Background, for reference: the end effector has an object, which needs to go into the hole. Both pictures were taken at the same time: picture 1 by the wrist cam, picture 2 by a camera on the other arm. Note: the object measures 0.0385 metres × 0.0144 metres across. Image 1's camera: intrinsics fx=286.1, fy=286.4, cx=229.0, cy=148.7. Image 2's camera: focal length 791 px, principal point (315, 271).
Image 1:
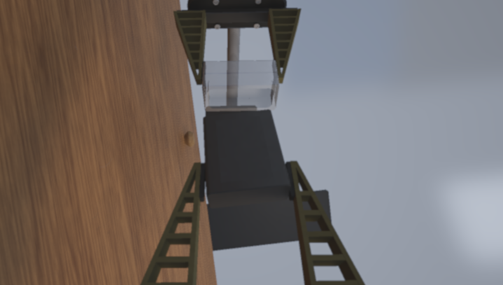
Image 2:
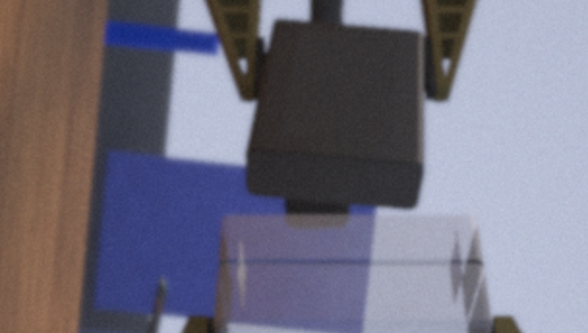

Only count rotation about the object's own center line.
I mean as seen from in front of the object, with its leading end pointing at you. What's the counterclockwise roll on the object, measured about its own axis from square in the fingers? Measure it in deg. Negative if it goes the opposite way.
-3
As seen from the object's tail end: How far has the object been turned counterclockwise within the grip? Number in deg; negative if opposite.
3
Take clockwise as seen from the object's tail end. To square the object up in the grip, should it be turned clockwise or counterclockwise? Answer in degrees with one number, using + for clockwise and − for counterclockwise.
3
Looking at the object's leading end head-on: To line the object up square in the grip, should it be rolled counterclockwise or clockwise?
Counterclockwise
